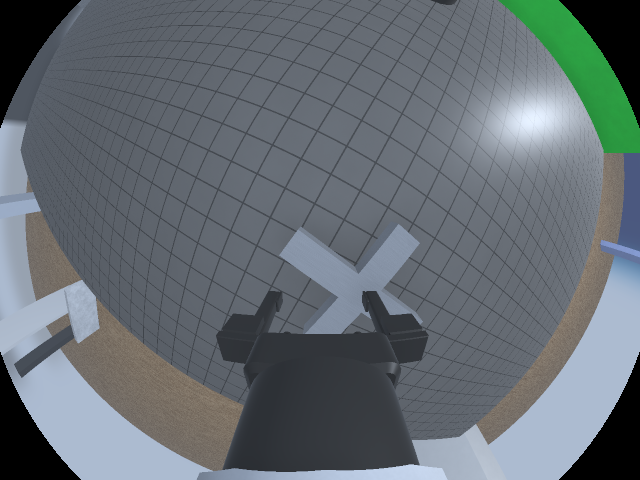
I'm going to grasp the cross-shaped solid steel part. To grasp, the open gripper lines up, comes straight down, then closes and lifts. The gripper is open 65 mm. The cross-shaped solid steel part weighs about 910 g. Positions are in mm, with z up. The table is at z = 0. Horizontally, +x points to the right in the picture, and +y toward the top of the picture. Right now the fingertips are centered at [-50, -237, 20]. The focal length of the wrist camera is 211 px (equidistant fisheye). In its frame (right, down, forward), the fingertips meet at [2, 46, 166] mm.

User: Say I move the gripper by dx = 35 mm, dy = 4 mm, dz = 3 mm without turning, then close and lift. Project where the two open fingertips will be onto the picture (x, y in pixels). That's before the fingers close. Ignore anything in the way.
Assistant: [325, 294] and [403, 292]

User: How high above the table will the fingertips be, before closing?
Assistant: 23 mm

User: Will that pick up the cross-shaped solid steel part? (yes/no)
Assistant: no

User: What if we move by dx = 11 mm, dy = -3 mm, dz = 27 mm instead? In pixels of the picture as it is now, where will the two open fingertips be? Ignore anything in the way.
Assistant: [291, 317] and [382, 315]

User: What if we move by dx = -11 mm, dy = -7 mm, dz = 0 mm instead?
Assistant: [270, 303] and [347, 304]
